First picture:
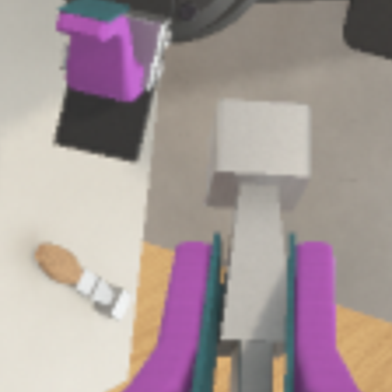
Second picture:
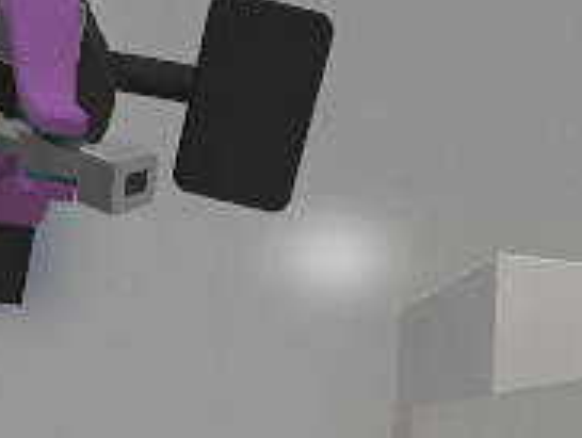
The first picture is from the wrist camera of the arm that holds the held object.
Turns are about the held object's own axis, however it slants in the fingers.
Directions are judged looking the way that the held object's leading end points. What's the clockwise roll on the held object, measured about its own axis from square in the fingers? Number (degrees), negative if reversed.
10
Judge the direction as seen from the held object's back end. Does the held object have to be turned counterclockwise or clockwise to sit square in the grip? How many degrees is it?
Counterclockwise, 10 degrees
